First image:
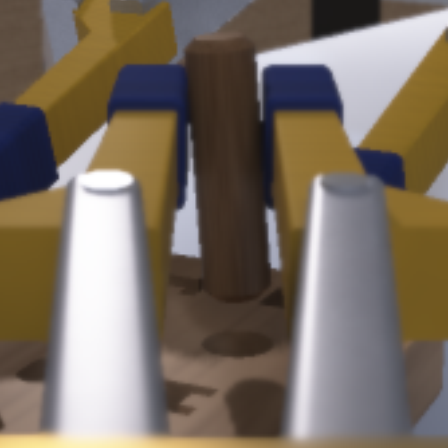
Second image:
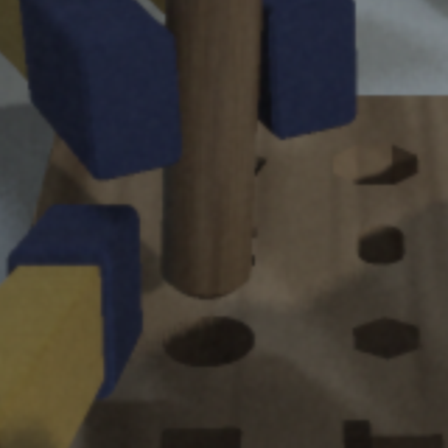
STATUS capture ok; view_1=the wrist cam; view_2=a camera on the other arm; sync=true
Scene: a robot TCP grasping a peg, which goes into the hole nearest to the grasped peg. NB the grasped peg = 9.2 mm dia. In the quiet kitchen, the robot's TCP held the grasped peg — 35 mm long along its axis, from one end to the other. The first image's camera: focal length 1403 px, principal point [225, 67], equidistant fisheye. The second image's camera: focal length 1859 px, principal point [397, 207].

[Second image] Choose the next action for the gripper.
Swing the peg's top 4 degrees left, pivoting on its bottom. Then slide it straight in.
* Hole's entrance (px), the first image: [237, 343]
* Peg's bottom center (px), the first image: [237, 294]
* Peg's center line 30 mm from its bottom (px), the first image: [221, 72]
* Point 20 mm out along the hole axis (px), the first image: [238, 201]
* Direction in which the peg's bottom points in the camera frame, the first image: [0.07, 0.98, 0.18]
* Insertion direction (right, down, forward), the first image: [0.00, 0.98, 0.19]
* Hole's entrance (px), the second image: [208, 340]
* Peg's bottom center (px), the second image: [205, 283]
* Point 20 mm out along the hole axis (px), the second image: [200, 172]
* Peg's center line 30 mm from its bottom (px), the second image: [213, 10]
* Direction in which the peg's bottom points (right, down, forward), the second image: [-0.07, 0.88, 0.47]
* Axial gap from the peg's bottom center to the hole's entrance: 7.1 mm
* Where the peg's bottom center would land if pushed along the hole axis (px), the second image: [208, 340]
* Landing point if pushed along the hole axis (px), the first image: [237, 343]
